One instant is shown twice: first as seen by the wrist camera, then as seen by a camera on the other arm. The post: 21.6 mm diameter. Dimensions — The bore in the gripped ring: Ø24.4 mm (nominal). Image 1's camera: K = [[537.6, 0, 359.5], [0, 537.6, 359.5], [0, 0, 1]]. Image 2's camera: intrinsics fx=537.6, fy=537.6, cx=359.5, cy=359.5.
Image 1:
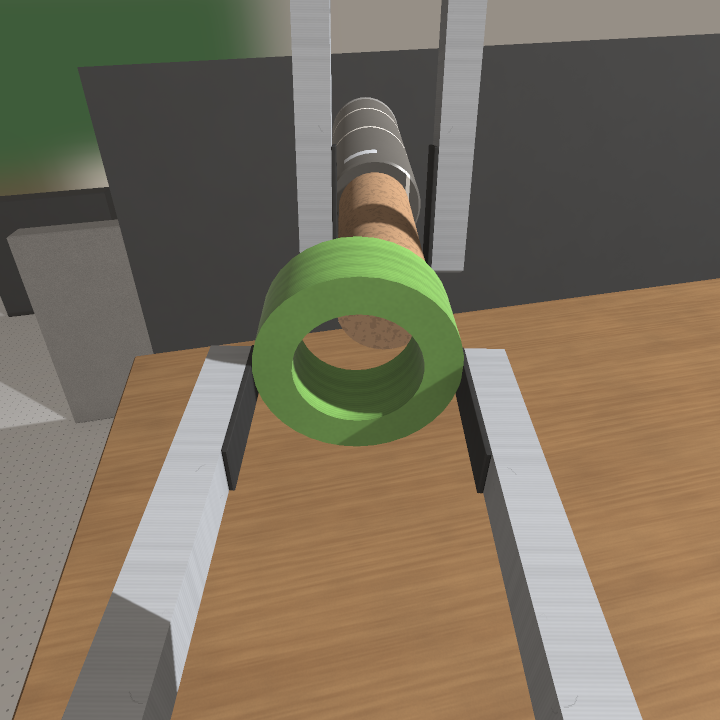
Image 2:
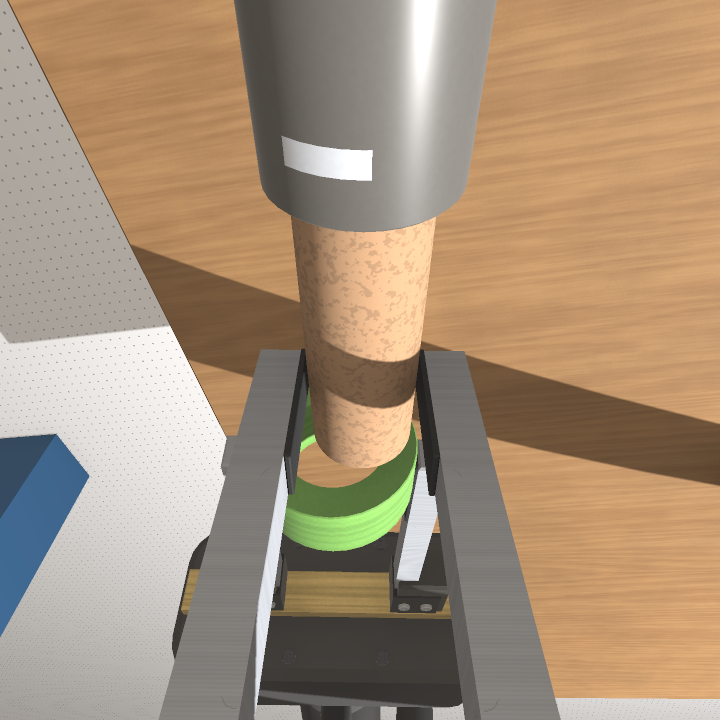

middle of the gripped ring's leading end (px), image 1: (356, 323)
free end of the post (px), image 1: (385, 308)
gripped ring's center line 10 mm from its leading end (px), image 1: (357, 351)
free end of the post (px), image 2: (361, 426)
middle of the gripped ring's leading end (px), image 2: (334, 440)
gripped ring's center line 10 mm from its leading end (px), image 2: (335, 463)
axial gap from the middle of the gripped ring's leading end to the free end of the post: 5.9 mm
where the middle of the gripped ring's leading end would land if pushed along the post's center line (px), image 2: (333, 425)
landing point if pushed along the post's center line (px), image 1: (356, 309)

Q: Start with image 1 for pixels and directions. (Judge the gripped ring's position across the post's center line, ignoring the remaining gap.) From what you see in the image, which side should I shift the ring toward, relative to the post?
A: The right

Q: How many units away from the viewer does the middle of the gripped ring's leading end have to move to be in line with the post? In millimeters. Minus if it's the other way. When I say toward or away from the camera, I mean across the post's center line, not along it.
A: +0.5
